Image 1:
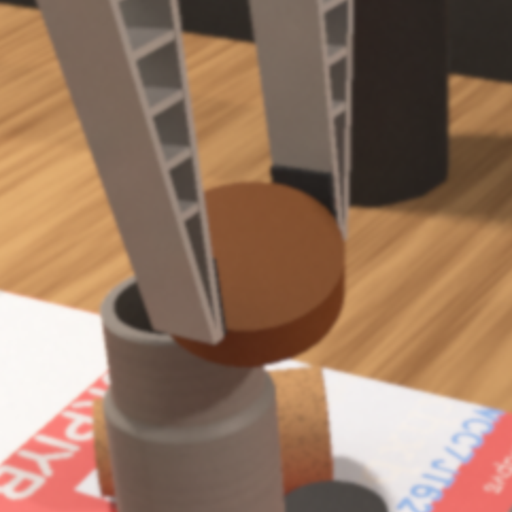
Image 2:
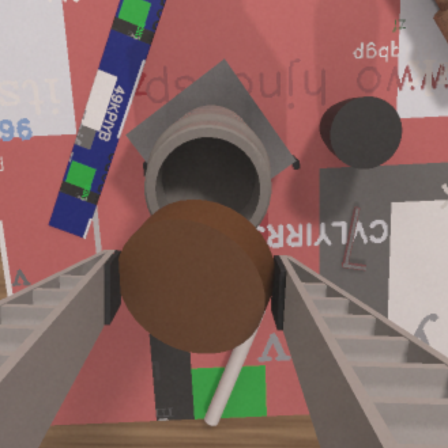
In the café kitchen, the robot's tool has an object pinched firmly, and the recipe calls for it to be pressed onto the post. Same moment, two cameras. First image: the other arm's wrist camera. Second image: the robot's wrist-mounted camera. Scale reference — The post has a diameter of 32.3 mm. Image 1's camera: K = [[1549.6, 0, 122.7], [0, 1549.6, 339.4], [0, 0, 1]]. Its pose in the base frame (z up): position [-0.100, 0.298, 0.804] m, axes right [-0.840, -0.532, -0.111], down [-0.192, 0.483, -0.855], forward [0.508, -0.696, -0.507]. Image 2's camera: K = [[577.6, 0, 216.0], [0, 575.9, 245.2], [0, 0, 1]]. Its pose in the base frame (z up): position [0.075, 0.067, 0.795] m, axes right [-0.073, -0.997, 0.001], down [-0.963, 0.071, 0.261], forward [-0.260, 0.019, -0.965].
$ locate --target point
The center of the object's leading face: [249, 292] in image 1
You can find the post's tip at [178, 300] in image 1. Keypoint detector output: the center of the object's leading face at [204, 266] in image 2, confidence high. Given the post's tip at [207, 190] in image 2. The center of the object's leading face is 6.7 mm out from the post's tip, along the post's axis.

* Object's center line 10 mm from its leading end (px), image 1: [247, 258]
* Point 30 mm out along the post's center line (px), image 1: [163, 164]
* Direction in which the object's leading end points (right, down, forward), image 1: [0.11, 0.61, 0.79]
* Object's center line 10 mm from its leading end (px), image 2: [190, 286]
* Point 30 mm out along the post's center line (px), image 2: [205, 214]
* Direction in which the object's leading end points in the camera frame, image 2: [0.30, -0.45, 0.84]
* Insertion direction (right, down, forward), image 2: [0.00, -0.26, 0.97]
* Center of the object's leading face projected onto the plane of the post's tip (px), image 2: [204, 258]
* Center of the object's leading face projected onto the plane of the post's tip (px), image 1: [252, 322]
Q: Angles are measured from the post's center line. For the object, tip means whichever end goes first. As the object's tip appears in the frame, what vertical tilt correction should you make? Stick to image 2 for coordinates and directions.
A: Tip tilted down
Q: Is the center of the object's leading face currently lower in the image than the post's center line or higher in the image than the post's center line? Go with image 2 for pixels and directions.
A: Lower
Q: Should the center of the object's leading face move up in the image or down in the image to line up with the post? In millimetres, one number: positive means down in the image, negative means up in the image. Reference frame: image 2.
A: -18.1
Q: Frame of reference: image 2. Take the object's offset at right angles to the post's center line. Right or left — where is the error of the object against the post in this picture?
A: Left
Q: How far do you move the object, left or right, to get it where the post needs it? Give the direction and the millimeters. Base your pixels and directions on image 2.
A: 0.9 mm right
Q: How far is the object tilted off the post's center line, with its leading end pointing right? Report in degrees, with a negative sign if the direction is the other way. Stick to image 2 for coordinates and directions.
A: +17
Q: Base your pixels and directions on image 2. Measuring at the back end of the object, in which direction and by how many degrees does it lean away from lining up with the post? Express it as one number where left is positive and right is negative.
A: +17°
